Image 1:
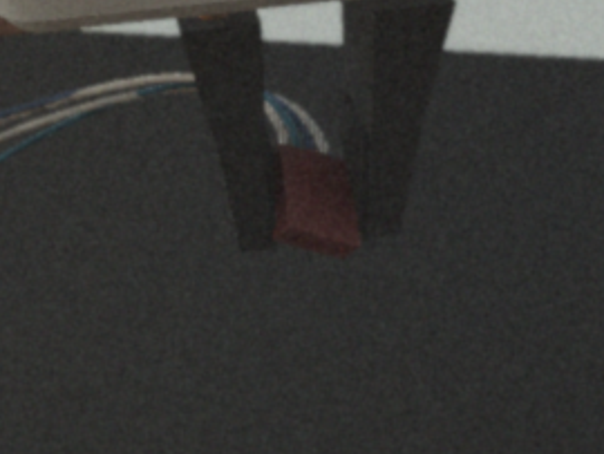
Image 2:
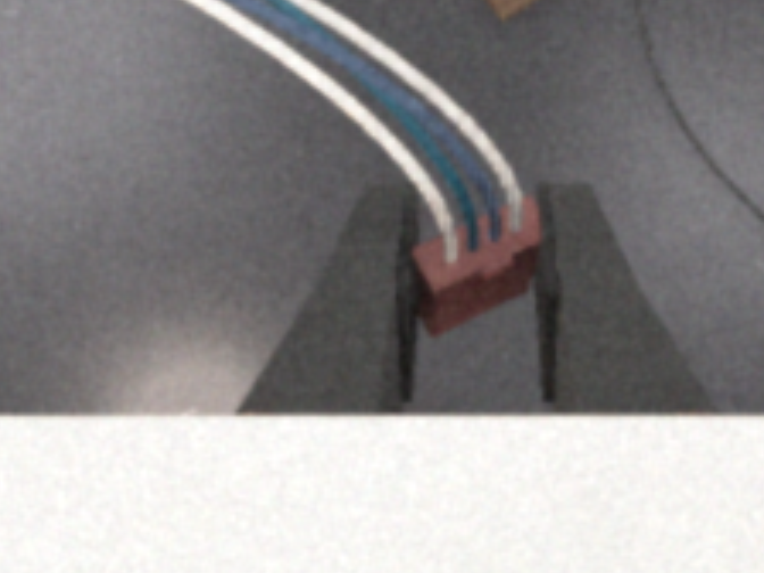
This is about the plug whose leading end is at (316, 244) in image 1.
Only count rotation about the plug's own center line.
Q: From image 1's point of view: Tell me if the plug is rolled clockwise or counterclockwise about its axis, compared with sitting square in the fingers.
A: clockwise
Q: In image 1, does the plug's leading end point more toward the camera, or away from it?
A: toward
